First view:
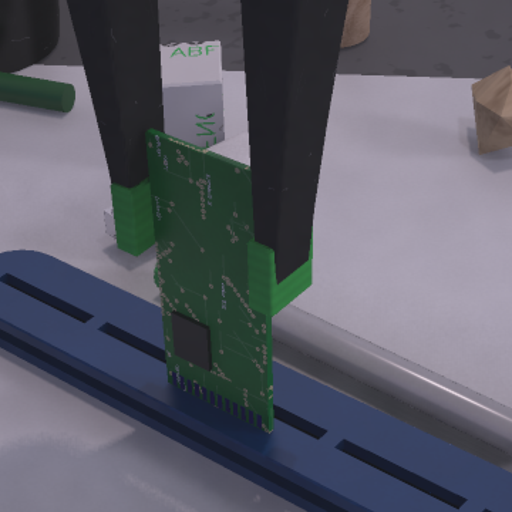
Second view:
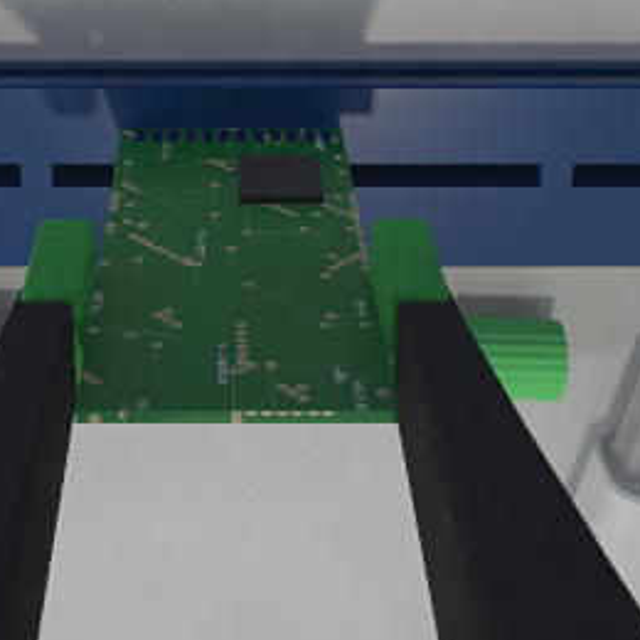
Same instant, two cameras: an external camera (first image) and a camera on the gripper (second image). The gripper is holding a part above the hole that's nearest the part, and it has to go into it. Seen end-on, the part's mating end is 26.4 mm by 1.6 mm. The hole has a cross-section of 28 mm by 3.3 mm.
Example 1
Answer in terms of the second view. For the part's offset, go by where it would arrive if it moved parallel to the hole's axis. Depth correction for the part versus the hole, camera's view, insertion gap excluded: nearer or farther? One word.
farther

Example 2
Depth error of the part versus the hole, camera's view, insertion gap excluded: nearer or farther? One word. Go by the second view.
nearer

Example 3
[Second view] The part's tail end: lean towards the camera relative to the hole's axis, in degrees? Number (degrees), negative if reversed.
0.0

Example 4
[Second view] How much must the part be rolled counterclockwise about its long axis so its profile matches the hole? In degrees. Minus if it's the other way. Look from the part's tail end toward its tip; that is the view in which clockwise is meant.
0.0

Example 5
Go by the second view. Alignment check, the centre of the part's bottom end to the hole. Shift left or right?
Left

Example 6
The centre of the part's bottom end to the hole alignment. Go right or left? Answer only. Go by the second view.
Left
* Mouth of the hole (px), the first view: (267, 407)
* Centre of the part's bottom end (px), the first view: (219, 406)
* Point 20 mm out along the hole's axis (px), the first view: (265, 329)
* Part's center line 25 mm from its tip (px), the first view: (214, 307)
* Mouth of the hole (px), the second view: (166, 175)
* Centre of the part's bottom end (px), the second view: (231, 134)
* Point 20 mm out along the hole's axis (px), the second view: (159, 252)
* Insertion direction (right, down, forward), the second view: [0.00, -0.40, 0.92]
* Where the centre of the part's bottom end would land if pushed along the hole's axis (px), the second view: (231, 134)
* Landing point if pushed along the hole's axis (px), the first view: (219, 406)
